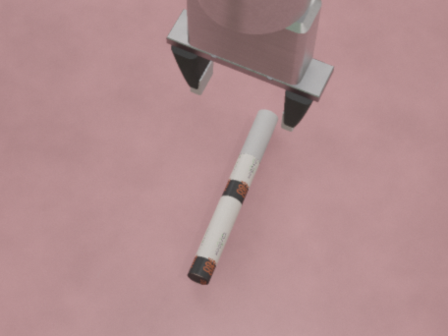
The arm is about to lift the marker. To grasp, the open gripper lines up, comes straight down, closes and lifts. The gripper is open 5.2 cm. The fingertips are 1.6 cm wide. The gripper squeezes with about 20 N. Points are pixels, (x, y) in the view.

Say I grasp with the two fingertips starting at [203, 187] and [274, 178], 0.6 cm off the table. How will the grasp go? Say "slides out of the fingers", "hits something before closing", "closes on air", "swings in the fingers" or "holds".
holds
